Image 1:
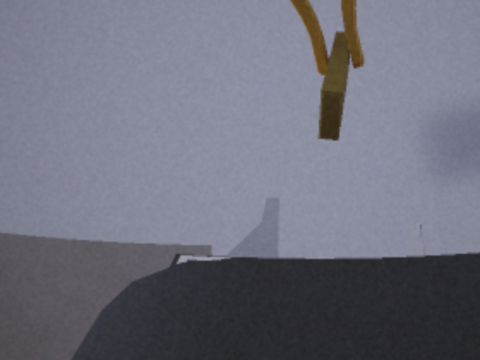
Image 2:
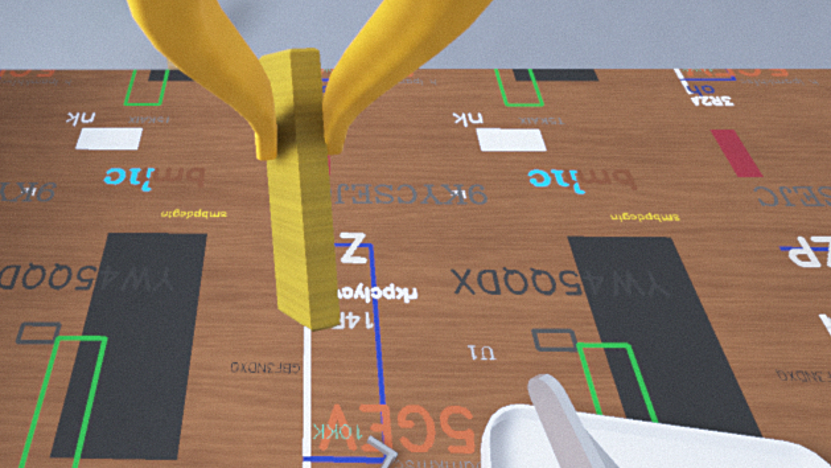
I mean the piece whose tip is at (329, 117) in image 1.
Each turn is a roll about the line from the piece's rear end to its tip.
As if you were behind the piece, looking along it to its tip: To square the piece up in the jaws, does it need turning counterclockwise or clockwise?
Clockwise
